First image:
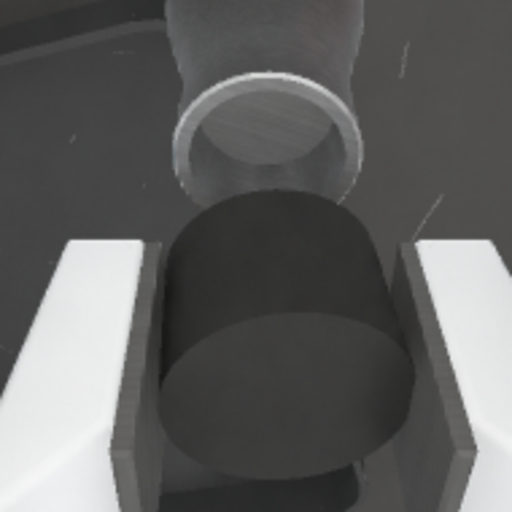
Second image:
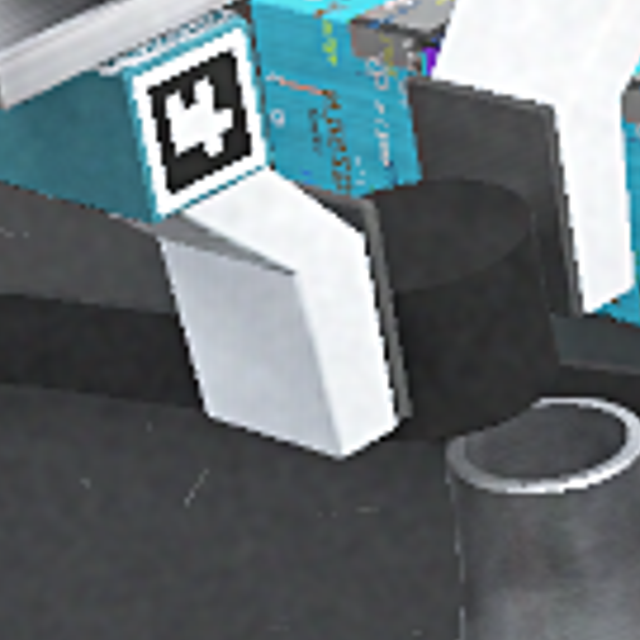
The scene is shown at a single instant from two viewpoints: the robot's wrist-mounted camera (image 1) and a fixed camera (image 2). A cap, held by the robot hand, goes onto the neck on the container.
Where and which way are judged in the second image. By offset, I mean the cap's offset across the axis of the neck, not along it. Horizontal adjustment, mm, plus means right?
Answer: 10.8 mm
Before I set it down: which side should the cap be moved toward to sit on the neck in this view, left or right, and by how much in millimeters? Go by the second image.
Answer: Right, 10.8 millimeters
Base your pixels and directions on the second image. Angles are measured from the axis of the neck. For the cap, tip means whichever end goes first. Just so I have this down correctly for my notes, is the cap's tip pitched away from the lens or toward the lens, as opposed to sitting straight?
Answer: Away
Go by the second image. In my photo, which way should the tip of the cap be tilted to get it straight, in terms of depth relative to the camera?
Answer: Toward the camera
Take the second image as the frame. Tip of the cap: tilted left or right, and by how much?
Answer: Right by 3°
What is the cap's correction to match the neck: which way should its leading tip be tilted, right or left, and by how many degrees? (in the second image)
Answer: Left, 3 degrees
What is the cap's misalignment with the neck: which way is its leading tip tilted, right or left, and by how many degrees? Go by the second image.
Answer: Right, 3 degrees
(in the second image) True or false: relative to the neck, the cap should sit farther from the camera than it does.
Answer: False
